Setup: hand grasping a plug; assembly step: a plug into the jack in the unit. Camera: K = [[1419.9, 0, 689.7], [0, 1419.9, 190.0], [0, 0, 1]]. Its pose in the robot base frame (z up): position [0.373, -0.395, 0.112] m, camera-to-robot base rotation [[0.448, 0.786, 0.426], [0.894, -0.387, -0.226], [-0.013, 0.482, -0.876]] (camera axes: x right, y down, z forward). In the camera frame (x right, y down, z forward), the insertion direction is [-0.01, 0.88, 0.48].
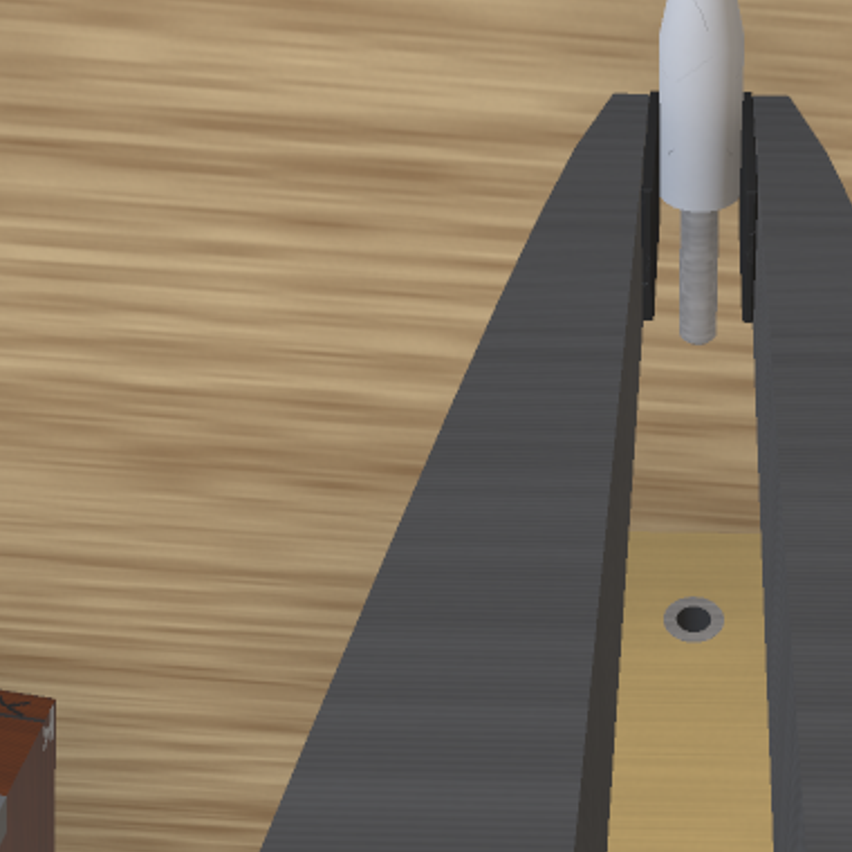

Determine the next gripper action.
It's lined up and straight, so push it straight in.
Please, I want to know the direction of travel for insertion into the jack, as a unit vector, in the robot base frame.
[0.89, -0.46, 0.00]
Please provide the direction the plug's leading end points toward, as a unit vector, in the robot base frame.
[0.89, -0.46, 0.00]
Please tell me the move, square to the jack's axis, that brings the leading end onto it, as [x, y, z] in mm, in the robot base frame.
[0.0, 0.0, -0.1]
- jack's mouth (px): (693, 619)
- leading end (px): (697, 337)
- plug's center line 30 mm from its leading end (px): (701, 84)
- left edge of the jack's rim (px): (676, 619)
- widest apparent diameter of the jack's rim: 35 px
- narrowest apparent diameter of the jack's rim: 26 px
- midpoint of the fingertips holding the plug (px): (700, 151)
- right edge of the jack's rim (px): (711, 619)
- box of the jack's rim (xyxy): [676, 606, 711, 632]
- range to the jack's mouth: 18.2 cm
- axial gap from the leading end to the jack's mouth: 42 mm
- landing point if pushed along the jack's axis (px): (693, 619)
